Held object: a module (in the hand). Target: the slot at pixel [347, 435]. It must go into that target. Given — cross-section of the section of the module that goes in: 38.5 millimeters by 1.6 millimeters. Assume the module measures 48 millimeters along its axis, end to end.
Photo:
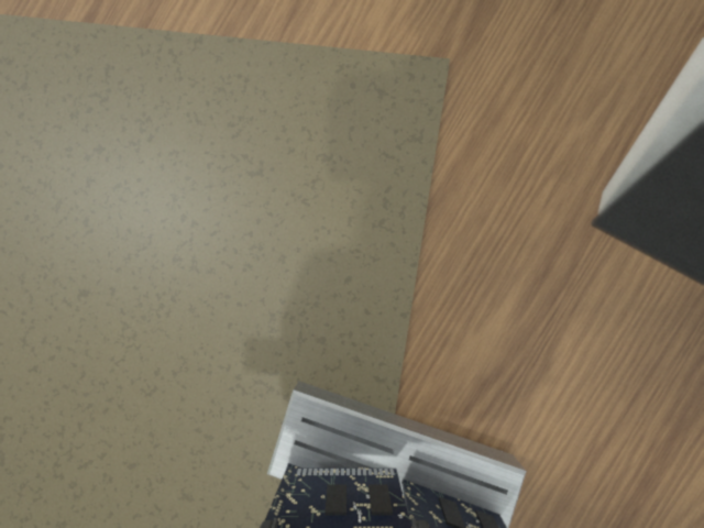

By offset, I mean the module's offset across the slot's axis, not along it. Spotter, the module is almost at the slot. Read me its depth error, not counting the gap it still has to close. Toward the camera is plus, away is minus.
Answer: -9 mm
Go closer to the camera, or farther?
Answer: Closer.
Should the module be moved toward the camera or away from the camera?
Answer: toward the camera
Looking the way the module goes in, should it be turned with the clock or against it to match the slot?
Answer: With it
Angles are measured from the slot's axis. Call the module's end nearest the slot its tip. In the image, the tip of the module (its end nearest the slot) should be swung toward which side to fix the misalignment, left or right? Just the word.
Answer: right
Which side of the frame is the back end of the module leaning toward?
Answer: Right
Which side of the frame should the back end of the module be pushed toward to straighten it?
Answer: Left
